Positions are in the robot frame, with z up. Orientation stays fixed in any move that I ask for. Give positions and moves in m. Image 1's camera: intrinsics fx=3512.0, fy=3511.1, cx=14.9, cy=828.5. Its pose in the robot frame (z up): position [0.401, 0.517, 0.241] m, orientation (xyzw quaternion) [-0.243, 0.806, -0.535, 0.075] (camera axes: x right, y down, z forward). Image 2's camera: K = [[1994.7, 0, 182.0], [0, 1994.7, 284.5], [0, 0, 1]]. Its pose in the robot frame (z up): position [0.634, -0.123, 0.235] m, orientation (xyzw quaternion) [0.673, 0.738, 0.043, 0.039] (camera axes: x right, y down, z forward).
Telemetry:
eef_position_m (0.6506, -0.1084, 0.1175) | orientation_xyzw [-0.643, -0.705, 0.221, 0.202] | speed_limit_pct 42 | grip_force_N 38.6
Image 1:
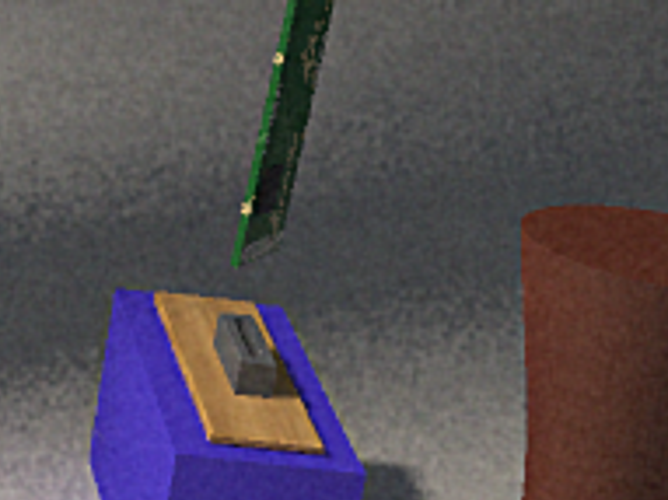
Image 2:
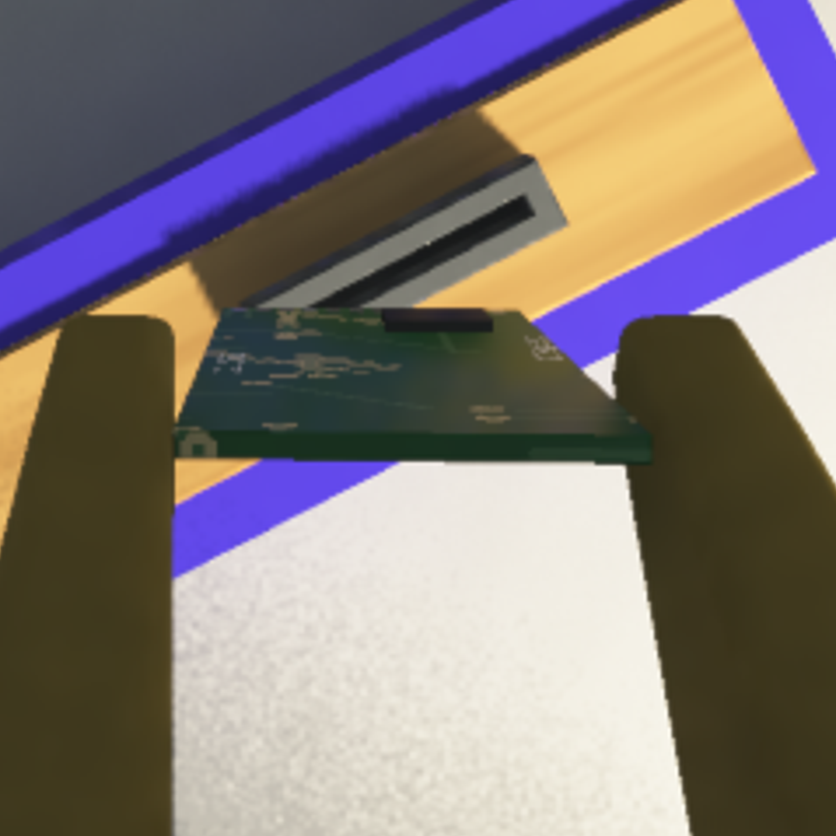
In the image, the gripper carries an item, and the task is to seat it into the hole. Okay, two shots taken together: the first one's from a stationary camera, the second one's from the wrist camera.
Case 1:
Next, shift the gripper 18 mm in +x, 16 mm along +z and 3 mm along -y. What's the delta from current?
(0.0180, -0.0030, 0.0160)
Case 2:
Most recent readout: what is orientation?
[-0.643, -0.705, 0.221, 0.202]
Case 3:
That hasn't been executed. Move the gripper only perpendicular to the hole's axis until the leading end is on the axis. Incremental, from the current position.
(-0.0031, 0.0044, 0.0000)
